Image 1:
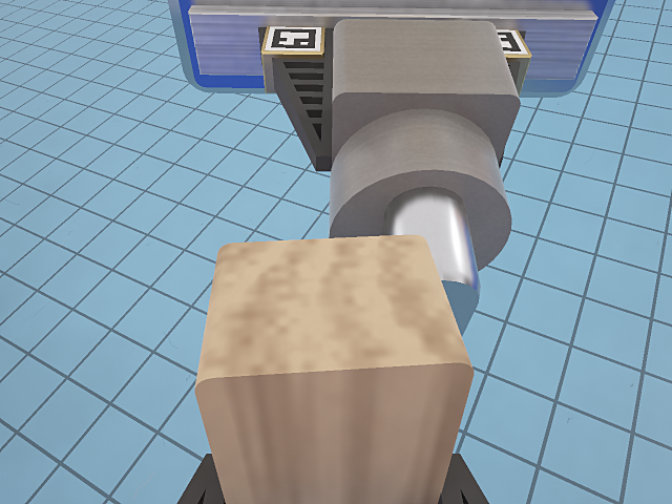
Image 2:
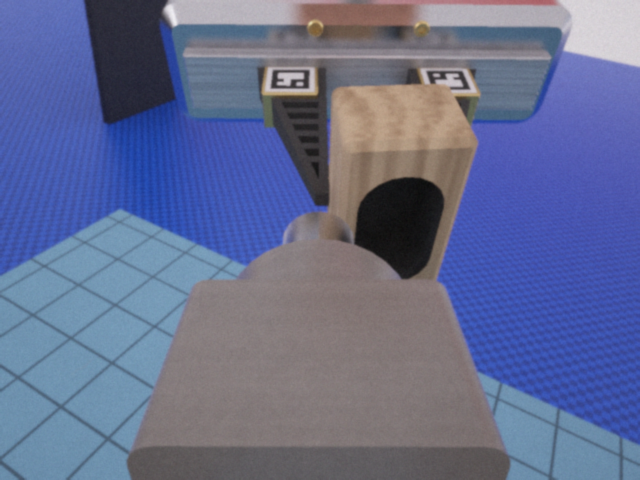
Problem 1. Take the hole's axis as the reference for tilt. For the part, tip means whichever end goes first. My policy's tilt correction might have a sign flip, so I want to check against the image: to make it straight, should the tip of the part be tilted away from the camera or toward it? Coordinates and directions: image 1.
The tip should be tilted toward the camera.
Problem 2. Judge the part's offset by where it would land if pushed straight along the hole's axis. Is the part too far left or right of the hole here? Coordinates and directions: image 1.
right
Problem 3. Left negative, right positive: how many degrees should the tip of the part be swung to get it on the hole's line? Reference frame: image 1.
7°
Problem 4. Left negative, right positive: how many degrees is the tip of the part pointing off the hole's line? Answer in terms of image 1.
-7°
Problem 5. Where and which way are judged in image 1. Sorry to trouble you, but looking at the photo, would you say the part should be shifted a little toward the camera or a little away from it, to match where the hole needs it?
toward
